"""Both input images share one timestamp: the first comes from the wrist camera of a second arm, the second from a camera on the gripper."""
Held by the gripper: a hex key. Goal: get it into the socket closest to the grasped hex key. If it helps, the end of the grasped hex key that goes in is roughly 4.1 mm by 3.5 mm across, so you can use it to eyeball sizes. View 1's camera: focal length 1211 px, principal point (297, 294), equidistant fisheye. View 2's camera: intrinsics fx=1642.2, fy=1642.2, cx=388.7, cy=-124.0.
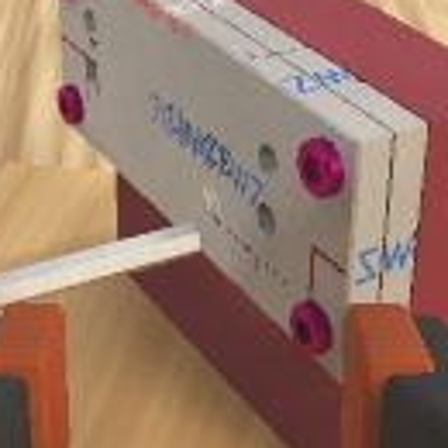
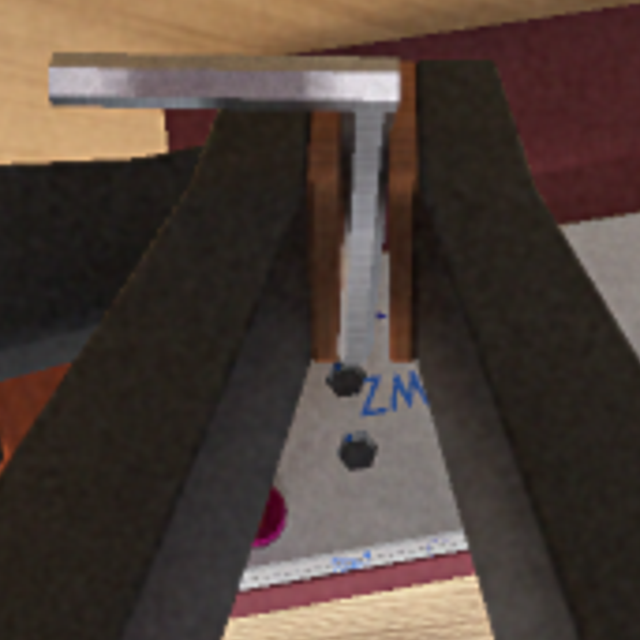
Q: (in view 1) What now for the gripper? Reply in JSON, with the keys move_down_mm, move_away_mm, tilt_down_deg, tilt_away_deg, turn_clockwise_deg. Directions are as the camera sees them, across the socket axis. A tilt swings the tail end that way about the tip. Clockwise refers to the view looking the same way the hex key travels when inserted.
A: {"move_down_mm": 0.4, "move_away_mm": -1.0, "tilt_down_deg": 1, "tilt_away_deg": -1, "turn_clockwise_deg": -10}
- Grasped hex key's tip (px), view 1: (195, 237)
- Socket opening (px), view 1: (266, 219)
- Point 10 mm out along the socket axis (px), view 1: (194, 241)
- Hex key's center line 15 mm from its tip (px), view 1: (80, 269)
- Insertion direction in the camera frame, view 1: [0.84, -0.28, 0.47]
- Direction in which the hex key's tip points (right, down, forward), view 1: [0.85, -0.26, 0.46]
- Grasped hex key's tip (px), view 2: (354, 349)
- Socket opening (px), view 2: (346, 378)
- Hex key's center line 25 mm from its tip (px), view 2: (358, 273)
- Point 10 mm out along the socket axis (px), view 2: (345, 351)
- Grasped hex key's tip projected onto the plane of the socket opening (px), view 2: (354, 374)
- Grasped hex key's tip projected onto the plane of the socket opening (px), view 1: (261, 217)
